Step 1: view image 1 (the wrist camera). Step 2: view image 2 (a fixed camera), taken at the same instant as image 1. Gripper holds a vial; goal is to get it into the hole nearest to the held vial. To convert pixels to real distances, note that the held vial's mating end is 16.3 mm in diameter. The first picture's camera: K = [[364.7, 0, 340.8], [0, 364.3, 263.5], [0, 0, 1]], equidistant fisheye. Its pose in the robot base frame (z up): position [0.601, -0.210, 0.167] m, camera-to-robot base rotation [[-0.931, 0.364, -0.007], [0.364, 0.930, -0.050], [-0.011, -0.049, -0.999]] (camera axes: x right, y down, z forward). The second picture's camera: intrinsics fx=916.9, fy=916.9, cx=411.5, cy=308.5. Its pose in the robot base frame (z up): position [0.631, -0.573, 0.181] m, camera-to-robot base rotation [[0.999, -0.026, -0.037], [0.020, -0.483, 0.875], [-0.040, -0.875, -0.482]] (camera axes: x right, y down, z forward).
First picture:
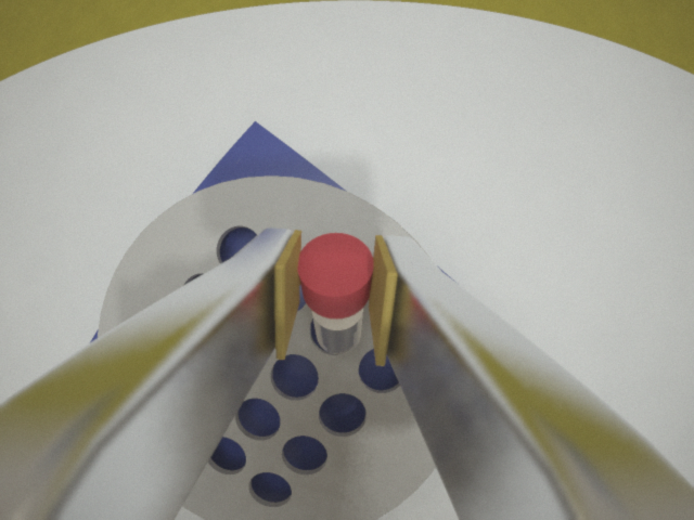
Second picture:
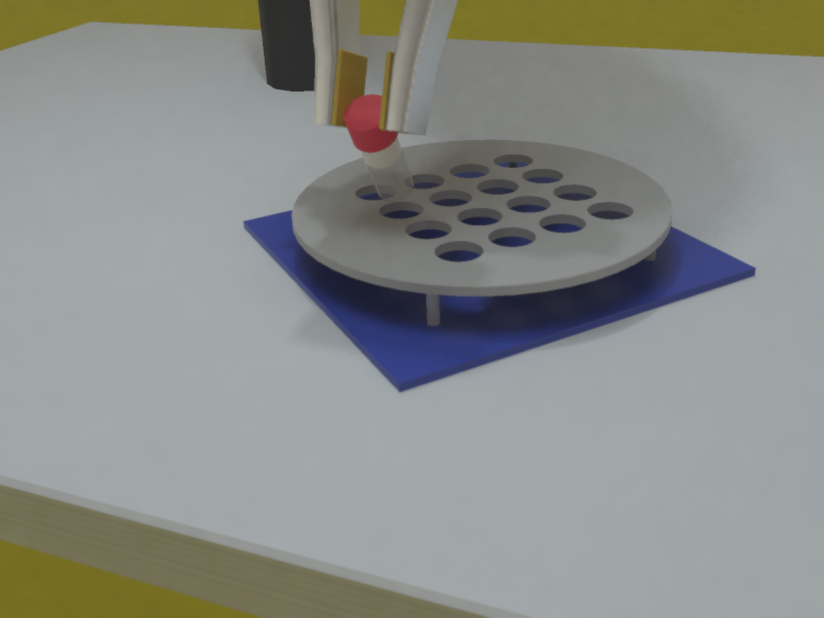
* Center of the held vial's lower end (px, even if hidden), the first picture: (338, 334)
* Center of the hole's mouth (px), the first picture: (334, 331)
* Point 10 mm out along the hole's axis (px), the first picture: (333, 334)
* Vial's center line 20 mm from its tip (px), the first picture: (337, 311)
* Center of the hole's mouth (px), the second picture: (401, 210)
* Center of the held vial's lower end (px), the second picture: (396, 188)
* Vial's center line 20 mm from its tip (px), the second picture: (384, 159)
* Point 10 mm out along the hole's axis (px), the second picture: (400, 189)
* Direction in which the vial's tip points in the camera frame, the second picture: [0.23, 0.52, 0.82]
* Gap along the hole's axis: 9.9 mm
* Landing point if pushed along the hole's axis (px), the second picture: (397, 209)
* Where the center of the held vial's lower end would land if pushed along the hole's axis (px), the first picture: (339, 331)

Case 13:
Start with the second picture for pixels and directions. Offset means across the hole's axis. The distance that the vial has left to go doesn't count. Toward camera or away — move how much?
0.9 mm toward the camera.

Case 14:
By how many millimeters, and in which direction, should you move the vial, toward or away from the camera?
0.9 mm toward the camera

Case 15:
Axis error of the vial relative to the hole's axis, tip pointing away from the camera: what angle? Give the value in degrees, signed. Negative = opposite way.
28.1

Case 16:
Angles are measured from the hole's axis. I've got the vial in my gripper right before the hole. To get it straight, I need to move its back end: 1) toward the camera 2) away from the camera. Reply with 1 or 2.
2

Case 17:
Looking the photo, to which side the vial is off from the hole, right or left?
Left

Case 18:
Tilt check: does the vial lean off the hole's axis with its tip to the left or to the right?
Right
